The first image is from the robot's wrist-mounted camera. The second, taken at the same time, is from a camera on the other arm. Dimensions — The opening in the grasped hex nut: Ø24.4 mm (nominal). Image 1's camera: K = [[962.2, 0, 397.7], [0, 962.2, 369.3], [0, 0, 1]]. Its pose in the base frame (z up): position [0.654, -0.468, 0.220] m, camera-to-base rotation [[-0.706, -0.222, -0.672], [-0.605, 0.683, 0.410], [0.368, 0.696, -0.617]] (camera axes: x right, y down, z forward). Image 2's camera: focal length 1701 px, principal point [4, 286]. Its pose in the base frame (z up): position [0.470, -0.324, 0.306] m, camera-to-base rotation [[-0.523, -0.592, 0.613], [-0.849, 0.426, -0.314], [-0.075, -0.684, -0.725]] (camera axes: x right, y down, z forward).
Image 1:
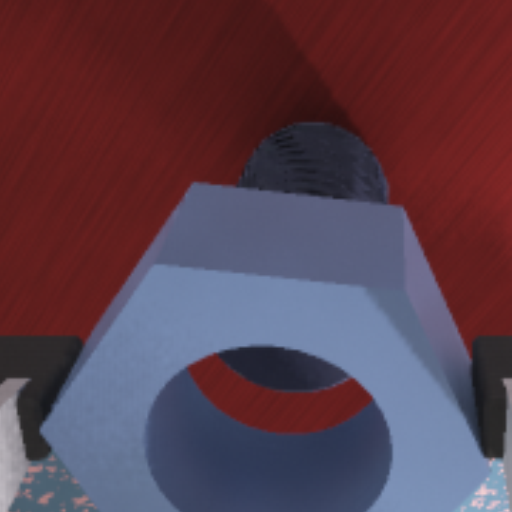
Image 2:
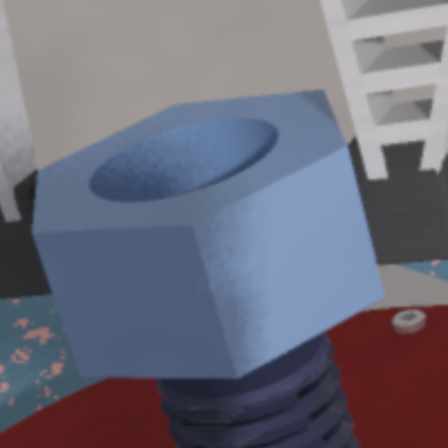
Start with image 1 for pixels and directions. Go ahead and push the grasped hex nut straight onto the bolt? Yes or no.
Yes. It's lined up and straight, so push it straight on.
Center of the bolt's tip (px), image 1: [292, 317]
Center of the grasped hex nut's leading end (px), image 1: [287, 348]
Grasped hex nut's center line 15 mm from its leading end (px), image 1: [274, 421]
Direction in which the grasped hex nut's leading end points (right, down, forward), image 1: [-0.01, -0.52, 0.85]
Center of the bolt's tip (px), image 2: [239, 354]
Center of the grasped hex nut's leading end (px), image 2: [224, 302]
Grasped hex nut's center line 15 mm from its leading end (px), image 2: [194, 197]
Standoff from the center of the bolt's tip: 8 mm
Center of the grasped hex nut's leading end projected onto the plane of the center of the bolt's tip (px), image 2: [239, 354]
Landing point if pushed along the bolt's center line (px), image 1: [292, 316]
